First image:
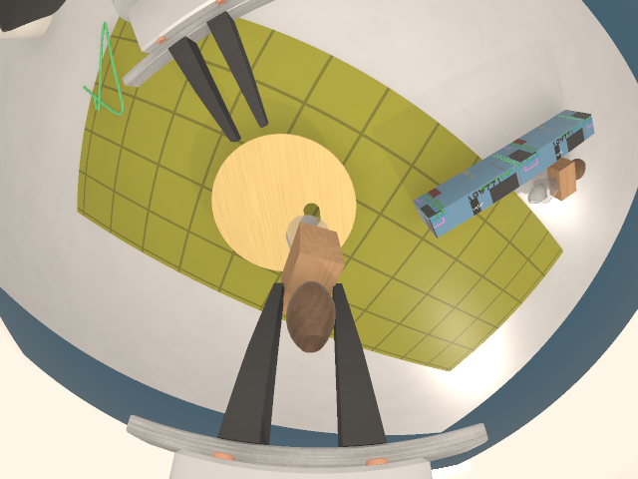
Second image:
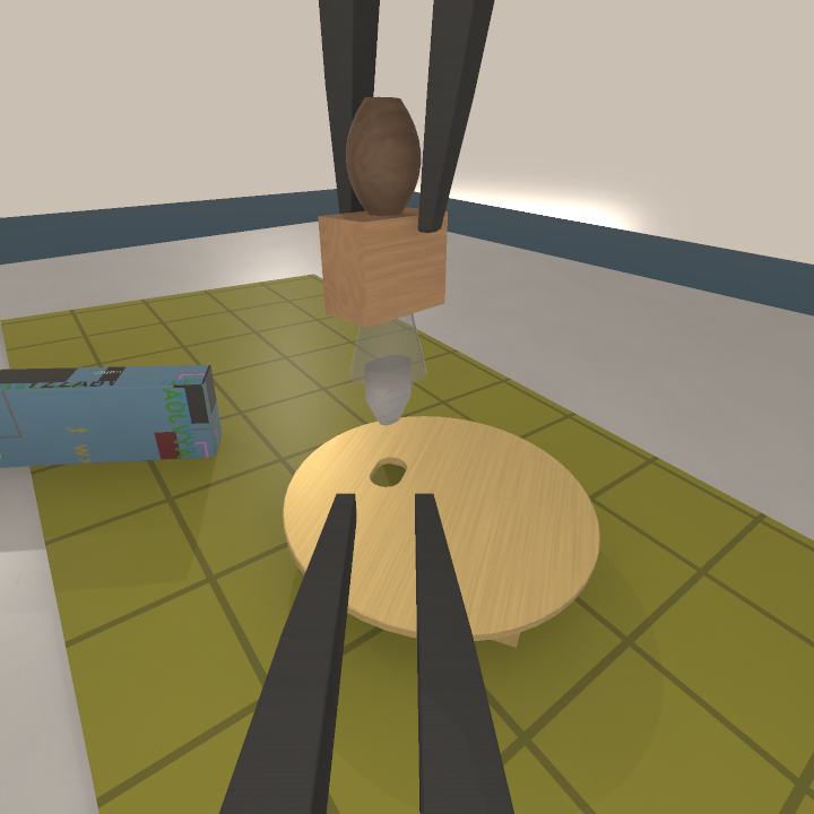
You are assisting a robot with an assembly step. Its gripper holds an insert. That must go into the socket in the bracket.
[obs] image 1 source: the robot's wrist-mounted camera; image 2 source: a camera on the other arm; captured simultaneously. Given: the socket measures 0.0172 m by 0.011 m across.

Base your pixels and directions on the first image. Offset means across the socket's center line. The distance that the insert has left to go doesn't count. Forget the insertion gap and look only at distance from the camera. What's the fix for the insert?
Move it away from the camera.

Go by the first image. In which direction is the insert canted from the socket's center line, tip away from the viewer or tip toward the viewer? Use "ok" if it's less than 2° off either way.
ok

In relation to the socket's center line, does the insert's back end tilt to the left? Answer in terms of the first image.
No

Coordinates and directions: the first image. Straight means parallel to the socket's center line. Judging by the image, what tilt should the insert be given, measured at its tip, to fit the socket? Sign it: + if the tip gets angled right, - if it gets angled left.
4°

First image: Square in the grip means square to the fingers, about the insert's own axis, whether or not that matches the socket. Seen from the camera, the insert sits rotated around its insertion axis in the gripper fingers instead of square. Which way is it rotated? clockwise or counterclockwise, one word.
clockwise

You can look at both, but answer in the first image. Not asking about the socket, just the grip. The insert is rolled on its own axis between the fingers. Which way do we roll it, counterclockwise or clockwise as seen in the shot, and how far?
Counterclockwise, 19°

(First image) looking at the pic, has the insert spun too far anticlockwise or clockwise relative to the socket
clockwise

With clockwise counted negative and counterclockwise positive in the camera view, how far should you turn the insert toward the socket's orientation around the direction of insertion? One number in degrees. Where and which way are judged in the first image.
+26°

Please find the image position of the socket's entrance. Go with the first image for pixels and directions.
(312, 215)

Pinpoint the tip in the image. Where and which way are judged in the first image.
(306, 221)

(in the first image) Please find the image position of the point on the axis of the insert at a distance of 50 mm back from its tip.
(308, 272)

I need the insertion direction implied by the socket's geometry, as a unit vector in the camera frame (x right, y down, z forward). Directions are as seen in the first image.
[0.01, -0.46, 0.89]

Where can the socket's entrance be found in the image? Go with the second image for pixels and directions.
(388, 471)

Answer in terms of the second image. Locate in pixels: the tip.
(389, 420)

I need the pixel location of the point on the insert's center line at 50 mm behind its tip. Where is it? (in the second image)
(386, 260)

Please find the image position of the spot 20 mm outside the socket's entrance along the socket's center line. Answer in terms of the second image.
(390, 423)

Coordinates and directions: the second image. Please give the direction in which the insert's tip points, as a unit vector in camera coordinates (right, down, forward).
[0.00, 0.89, 0.46]

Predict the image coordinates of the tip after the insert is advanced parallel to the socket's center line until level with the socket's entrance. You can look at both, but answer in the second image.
(386, 483)

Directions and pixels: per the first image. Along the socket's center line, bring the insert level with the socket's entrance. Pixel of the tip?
(308, 206)
